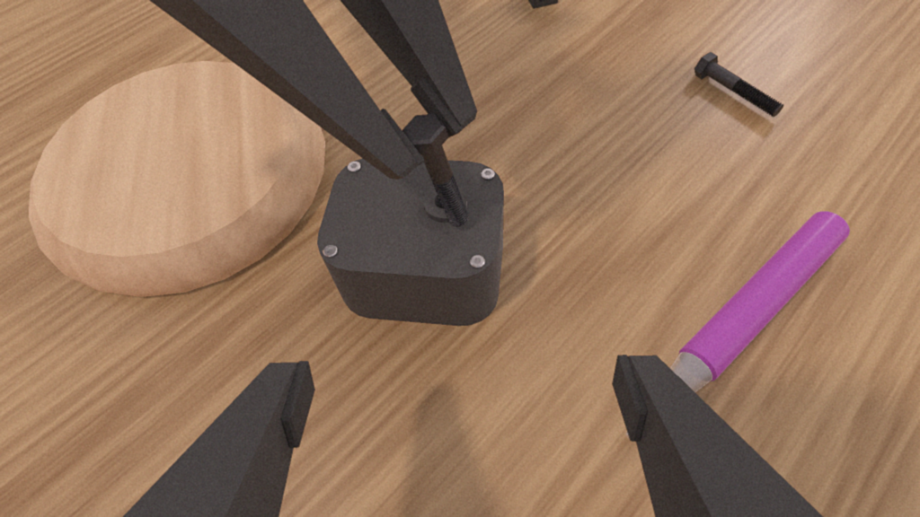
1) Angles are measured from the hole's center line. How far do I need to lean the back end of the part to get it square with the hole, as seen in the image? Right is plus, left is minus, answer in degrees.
10°

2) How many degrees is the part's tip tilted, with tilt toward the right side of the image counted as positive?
10°

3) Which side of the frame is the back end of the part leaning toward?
Left

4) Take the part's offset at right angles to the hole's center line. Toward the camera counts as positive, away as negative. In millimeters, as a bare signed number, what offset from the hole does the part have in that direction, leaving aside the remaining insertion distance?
8.2

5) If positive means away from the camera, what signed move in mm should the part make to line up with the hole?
+8.2 mm

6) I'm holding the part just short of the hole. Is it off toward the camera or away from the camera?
It's off toward the camera.

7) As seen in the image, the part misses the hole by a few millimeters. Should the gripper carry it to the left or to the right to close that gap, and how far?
To the left, 3.4 mm
